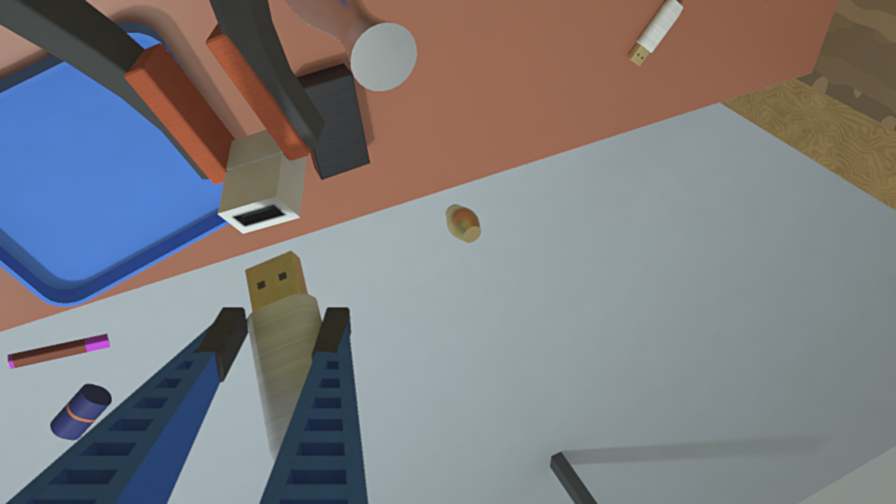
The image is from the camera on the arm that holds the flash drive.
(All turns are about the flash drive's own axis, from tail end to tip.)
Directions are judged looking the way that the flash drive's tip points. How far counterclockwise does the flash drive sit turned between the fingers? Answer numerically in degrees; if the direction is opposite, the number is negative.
15
